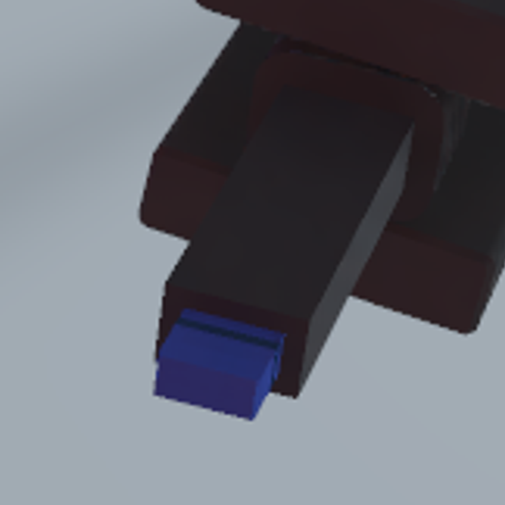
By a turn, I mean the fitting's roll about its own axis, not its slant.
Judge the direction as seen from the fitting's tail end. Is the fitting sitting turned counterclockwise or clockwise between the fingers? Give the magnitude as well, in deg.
Clockwise, 5°
